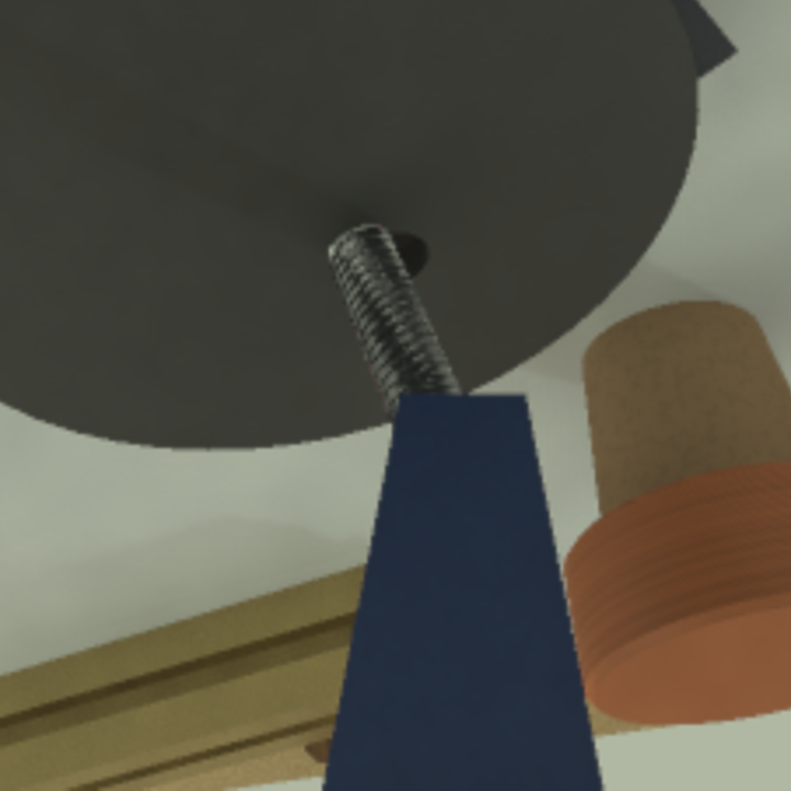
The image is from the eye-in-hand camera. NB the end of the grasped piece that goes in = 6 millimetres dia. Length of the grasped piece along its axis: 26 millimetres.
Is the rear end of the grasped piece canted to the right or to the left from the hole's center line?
right
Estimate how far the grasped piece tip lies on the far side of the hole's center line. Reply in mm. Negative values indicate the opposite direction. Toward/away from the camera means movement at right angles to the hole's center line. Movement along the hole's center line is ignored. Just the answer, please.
-4.3
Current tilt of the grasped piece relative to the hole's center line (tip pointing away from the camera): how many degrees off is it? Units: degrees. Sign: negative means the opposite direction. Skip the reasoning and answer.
-2.8
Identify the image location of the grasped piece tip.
(358, 245)
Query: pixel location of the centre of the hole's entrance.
(389, 260)
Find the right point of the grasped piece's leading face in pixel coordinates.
(388, 233)
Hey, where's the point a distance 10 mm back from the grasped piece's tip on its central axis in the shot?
(397, 339)
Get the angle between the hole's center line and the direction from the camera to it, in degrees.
51.9
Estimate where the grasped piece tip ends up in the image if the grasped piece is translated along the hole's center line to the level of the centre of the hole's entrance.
(356, 237)
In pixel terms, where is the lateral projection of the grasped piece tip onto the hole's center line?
(390, 269)
